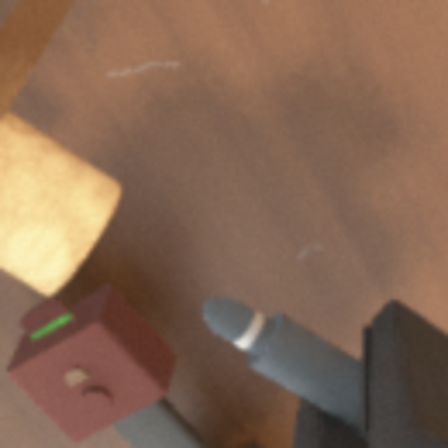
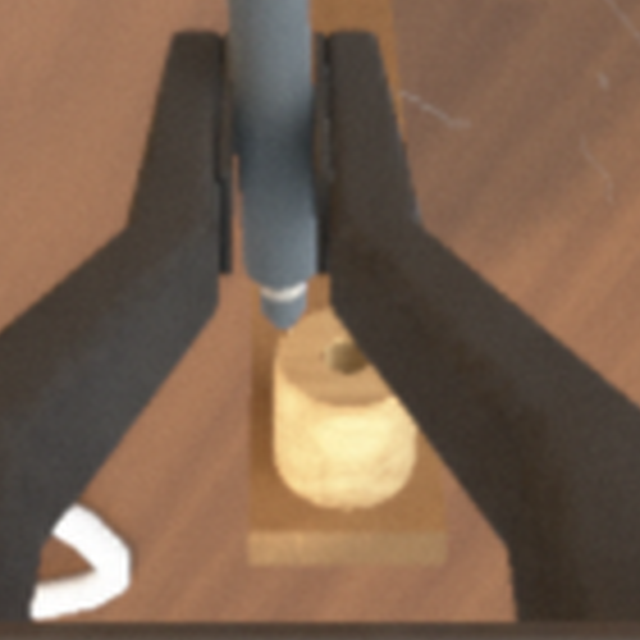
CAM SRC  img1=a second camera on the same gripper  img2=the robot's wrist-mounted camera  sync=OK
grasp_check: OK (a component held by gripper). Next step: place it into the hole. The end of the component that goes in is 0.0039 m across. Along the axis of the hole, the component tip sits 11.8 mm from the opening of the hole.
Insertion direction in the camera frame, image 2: [0.00, 0.83, 0.56]
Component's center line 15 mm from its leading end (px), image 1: (331, 378)
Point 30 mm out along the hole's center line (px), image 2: (356, 98)
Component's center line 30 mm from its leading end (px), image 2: (269, 33)
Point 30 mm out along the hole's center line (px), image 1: (320, 390)
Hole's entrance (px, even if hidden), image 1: (85, 240)
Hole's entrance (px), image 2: (347, 355)
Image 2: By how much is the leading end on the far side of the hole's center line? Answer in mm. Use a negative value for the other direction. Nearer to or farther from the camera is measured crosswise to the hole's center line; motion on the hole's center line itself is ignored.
-7.6
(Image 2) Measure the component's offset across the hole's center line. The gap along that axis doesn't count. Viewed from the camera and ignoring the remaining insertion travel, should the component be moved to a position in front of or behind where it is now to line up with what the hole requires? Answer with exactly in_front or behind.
behind
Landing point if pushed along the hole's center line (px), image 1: (103, 237)
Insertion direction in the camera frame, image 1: [-0.78, -0.53, -0.35]
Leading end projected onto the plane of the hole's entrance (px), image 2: (283, 417)
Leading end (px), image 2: (283, 322)
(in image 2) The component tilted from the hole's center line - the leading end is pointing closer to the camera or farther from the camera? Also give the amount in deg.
0 deg
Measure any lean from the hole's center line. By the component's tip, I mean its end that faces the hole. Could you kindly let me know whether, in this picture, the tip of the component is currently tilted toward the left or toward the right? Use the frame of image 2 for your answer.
The tip is tilted toward the right.
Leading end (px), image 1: (206, 303)
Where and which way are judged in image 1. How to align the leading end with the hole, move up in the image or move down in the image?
Down
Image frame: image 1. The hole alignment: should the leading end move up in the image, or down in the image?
Down
